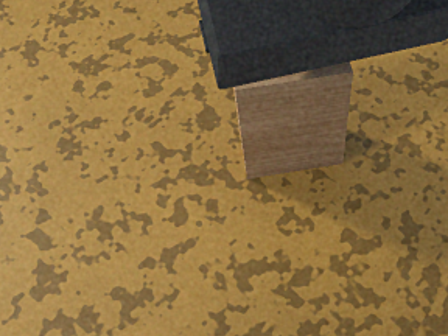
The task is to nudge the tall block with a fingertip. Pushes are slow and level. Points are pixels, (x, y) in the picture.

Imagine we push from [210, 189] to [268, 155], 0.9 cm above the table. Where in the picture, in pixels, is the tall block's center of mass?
[289, 109]

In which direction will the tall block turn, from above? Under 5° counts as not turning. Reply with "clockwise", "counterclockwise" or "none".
none
